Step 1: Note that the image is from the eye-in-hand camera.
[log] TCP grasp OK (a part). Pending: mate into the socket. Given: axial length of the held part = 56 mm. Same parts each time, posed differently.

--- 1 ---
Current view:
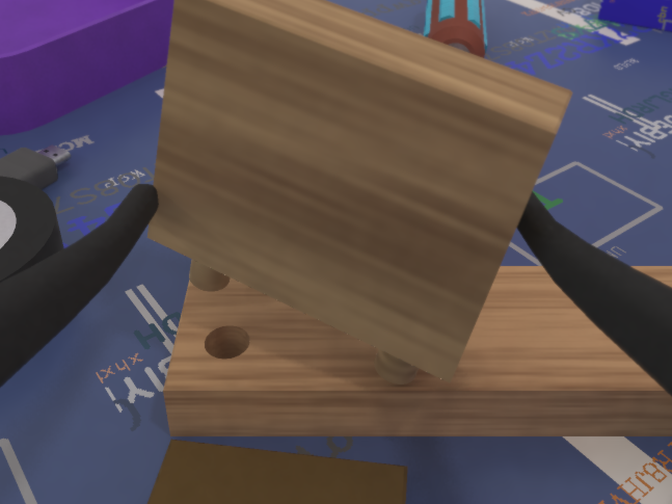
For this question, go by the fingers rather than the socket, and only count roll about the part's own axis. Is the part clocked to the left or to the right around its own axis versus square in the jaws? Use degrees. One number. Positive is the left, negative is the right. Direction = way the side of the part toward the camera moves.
+24

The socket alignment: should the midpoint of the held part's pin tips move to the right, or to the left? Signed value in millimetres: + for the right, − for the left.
+5.5

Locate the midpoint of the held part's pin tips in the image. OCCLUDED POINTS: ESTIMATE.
[298, 323]

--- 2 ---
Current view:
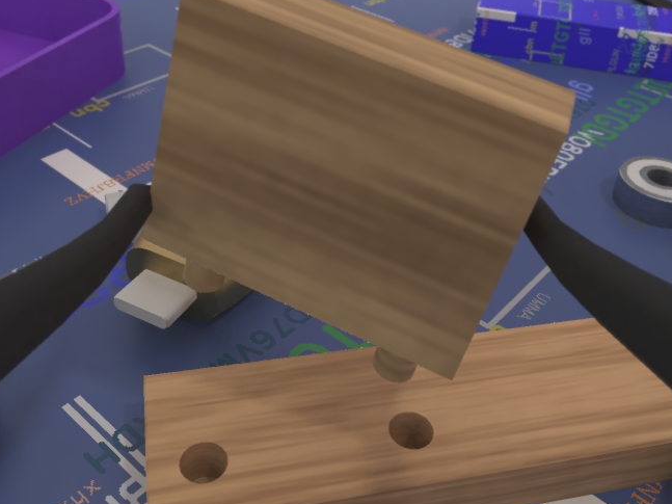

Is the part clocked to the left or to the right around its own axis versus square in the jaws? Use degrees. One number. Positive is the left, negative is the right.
+20

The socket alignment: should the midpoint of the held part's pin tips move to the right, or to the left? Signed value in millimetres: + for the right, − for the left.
+3.7

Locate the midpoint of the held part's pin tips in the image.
[295, 323]

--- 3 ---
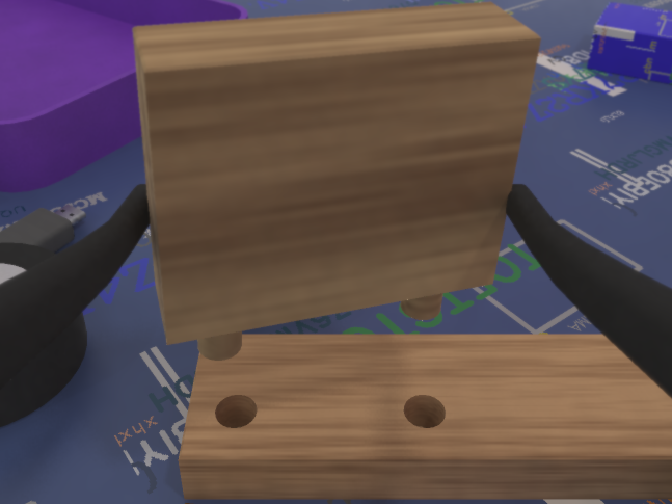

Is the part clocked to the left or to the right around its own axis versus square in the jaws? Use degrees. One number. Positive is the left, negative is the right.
-18

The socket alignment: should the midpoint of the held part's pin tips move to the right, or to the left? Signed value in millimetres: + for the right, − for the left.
+1.1

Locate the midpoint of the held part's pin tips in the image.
[324, 327]
